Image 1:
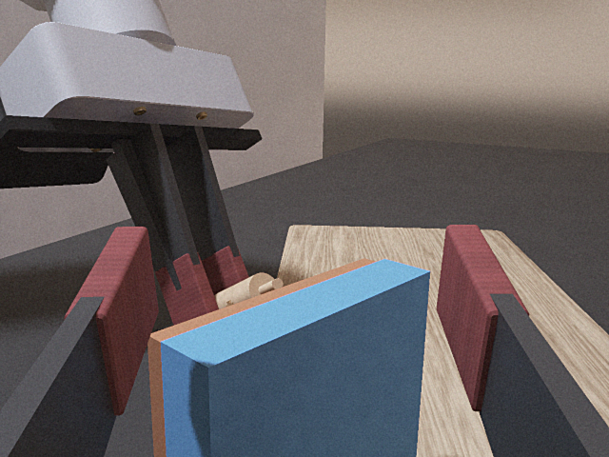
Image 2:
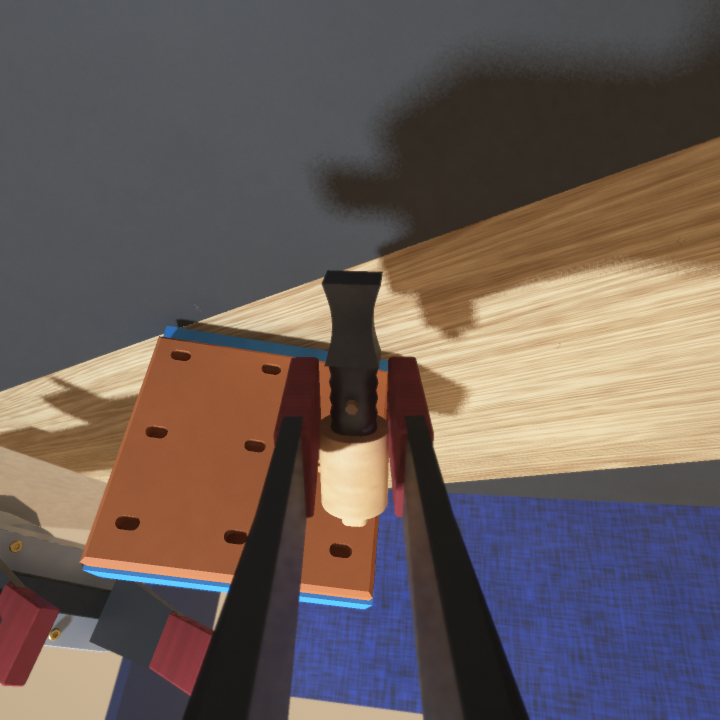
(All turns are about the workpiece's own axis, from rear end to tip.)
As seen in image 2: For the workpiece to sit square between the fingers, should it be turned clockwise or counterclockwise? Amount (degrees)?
Counterclockwise, 6°
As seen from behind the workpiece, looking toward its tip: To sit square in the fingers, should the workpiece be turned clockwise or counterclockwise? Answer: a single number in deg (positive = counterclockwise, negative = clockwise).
6
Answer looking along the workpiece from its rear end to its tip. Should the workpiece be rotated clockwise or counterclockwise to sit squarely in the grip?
Counterclockwise
